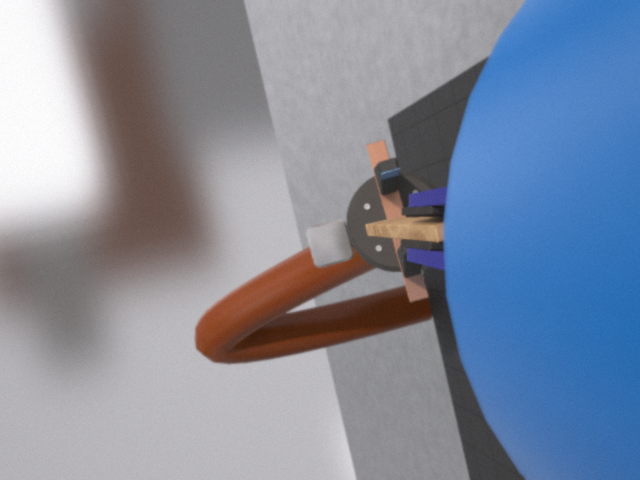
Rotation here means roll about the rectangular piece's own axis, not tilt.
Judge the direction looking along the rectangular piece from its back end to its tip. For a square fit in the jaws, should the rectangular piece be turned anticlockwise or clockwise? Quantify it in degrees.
Clockwise, 14°
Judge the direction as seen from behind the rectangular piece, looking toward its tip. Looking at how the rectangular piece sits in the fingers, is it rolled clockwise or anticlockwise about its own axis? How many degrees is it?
Anticlockwise, 14°
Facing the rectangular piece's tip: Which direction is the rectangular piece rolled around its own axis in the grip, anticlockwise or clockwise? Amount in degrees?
Clockwise, 14°
